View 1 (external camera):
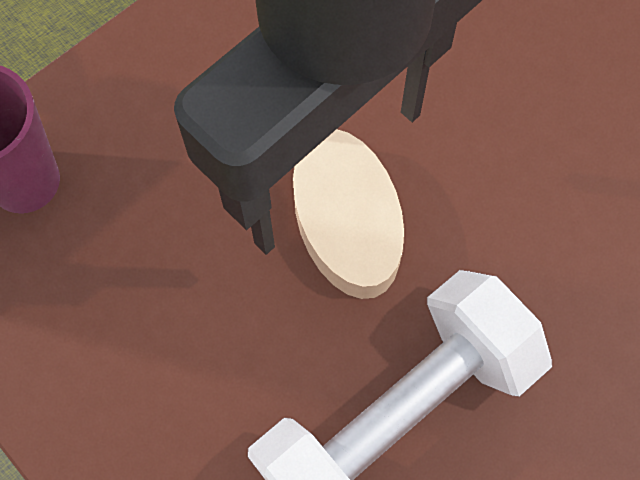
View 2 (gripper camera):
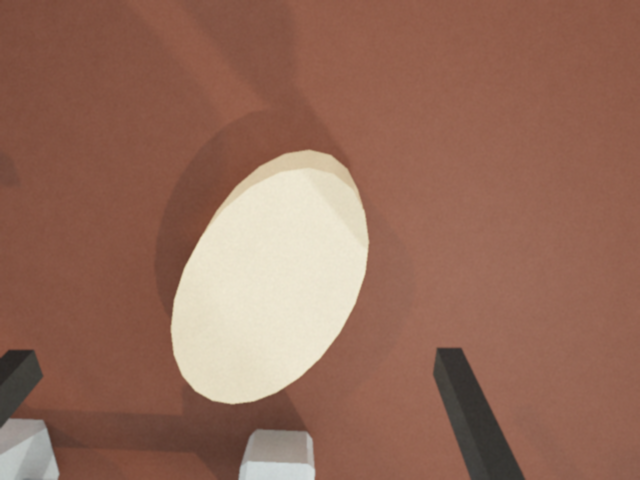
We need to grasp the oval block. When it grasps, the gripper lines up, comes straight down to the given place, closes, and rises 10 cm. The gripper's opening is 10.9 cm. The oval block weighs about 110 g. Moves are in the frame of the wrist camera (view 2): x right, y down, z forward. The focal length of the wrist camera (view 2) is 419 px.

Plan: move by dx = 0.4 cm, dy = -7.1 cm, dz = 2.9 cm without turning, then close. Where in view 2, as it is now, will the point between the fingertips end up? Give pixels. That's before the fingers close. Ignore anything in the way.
(266, 132)

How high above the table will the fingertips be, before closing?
0.6 cm

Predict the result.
The fingers miss it, and close on air.
